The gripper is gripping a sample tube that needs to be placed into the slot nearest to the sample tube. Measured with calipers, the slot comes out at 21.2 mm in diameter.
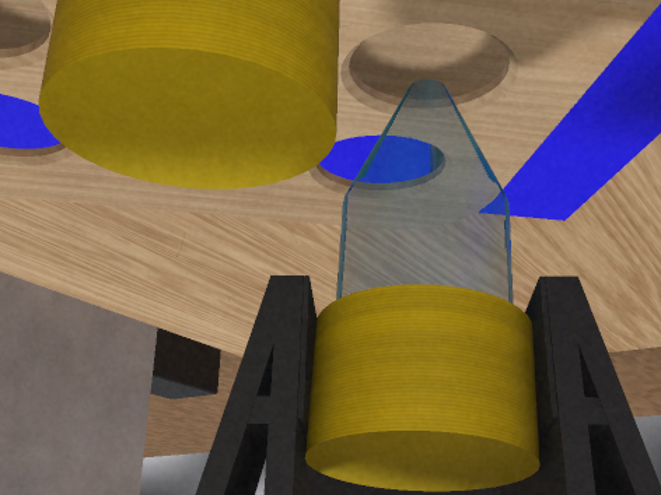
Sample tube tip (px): (427, 90)
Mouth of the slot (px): (429, 75)
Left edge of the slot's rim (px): (349, 77)
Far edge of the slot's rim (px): (429, 114)
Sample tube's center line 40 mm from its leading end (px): (422, 385)
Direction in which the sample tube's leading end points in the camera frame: [0.04, -0.86, 0.52]
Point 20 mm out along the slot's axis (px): (432, 214)
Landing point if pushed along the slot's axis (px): (427, 75)
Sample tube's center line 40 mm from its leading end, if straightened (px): (434, 397)
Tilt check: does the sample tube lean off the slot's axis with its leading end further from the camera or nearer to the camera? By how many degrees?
Further, 7.1 degrees
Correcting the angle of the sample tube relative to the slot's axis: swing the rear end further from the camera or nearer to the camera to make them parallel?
Further
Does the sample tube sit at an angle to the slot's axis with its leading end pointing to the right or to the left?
Right
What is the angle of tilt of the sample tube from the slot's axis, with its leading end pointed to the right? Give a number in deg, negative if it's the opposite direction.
1.8
